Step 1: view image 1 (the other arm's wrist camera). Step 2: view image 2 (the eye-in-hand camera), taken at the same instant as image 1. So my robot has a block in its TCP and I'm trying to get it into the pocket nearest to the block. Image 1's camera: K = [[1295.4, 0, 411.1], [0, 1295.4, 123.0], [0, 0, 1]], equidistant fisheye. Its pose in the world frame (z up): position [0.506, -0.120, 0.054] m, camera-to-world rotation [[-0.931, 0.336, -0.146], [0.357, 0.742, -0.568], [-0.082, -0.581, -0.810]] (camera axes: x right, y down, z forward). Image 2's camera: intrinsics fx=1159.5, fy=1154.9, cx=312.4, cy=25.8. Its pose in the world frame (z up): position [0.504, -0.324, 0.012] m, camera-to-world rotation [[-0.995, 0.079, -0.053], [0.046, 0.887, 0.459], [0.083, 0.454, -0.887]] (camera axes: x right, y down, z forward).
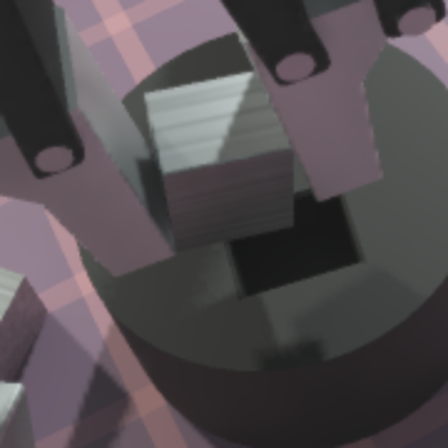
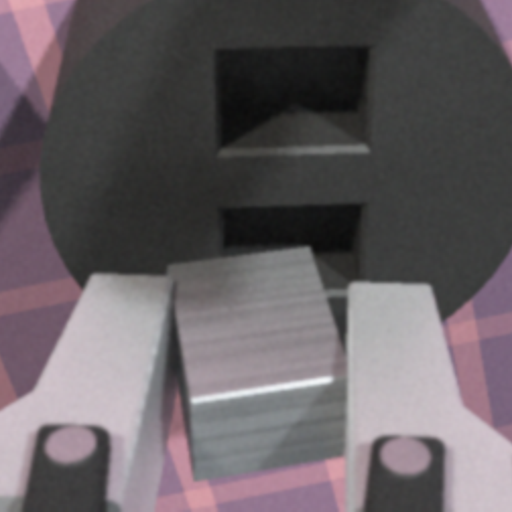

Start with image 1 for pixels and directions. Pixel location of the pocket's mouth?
x=290, y=239
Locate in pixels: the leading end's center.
x=224, y=201
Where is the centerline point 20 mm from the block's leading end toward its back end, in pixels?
x=217, y=124
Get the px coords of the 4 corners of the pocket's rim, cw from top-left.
x=221, y=218, x=335, y=184, x=361, y=259, x=242, y=296
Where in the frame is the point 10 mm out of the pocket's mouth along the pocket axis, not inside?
x=279, y=204
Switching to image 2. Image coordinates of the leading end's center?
x=239, y=294
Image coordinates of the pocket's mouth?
x=292, y=252
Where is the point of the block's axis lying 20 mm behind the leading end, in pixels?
x=269, y=421
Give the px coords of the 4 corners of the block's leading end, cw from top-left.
x=167, y=263, x=308, y=245, x=305, y=323, x=170, y=342
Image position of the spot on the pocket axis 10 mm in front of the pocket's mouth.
x=298, y=302
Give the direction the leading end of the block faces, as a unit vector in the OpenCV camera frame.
[-0.22, -0.51, 0.83]
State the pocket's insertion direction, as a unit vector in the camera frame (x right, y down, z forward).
[-0.08, -0.45, 0.89]
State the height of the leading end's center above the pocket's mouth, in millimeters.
11.1 mm
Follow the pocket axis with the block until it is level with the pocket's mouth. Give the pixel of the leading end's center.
x=236, y=239
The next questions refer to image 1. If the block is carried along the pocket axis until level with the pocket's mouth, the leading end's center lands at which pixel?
x=239, y=239
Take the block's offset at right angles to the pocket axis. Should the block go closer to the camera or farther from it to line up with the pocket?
Closer
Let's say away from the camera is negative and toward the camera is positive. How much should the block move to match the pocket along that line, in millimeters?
+2.9 mm
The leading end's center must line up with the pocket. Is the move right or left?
Right
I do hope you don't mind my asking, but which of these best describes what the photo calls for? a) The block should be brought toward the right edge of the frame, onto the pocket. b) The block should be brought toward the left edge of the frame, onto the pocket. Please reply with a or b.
a
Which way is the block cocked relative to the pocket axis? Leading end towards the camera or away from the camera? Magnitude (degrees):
Away, 5°
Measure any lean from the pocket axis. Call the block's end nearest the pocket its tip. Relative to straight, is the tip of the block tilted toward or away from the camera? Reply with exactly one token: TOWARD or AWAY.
AWAY
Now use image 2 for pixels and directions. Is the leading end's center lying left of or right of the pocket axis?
Left
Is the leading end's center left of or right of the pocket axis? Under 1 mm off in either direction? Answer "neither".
Left
